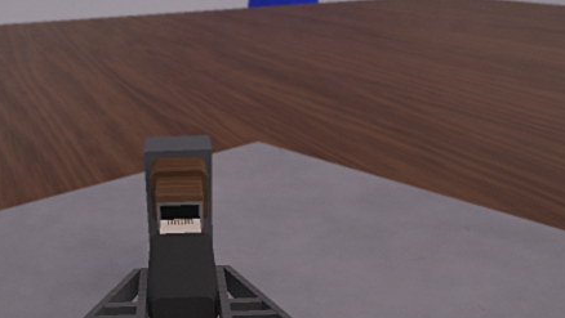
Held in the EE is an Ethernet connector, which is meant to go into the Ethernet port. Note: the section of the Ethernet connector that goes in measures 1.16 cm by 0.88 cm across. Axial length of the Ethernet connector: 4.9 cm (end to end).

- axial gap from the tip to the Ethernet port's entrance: 1.07 cm
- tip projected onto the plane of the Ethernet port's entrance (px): (180, 215)
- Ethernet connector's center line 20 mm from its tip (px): (181, 259)
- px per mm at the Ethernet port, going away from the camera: 3.0
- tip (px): (180, 229)
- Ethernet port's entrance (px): (180, 215)
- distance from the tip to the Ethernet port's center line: 0.00 cm
